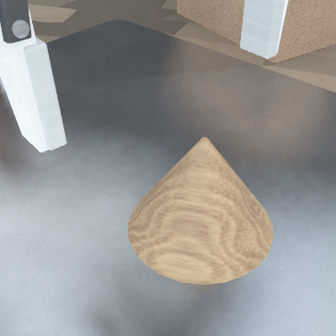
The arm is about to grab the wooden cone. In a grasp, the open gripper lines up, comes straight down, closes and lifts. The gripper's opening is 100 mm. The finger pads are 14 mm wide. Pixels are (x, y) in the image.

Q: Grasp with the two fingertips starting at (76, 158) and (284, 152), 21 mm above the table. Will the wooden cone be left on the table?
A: Yes.
